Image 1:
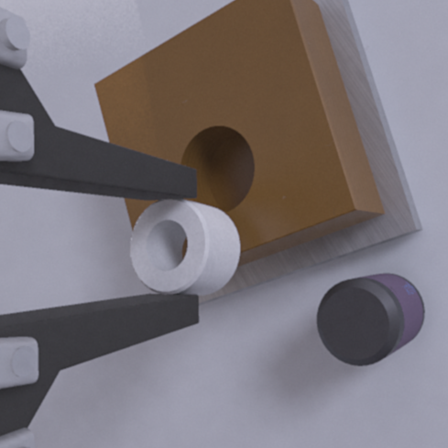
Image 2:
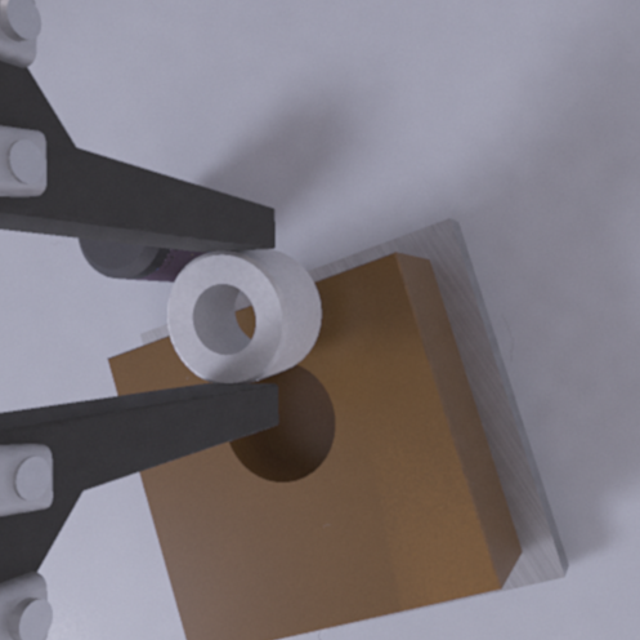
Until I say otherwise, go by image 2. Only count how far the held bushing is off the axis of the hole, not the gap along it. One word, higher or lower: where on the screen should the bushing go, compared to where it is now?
lower
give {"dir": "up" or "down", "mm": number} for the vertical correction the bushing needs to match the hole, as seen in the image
{"dir": "down", "mm": 21}
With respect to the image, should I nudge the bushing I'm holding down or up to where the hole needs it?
down
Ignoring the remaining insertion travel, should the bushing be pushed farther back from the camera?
Yes.
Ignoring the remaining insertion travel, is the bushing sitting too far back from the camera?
No.
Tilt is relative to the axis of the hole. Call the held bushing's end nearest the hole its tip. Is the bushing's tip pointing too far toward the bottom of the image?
No
